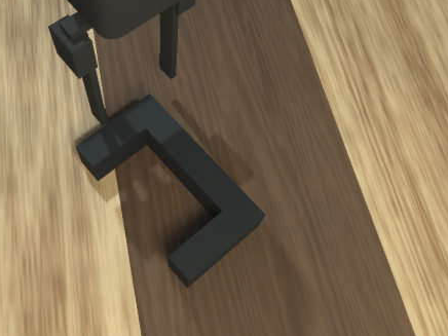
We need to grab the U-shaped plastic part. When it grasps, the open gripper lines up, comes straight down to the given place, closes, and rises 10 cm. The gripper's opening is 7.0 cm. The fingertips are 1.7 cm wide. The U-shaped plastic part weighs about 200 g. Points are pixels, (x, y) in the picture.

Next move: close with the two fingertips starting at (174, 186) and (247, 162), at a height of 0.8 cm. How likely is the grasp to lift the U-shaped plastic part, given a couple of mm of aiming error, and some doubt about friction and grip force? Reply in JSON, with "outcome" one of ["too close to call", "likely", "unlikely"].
{"outcome": "likely"}
